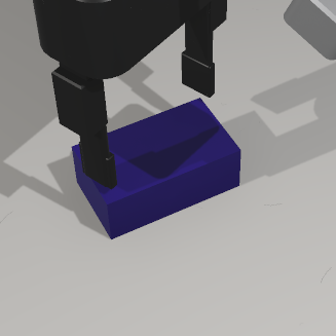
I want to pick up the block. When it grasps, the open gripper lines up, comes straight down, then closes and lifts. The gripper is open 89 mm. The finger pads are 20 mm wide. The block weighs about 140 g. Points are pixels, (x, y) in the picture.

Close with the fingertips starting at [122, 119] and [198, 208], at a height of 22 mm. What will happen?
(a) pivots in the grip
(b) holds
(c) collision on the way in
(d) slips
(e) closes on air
b
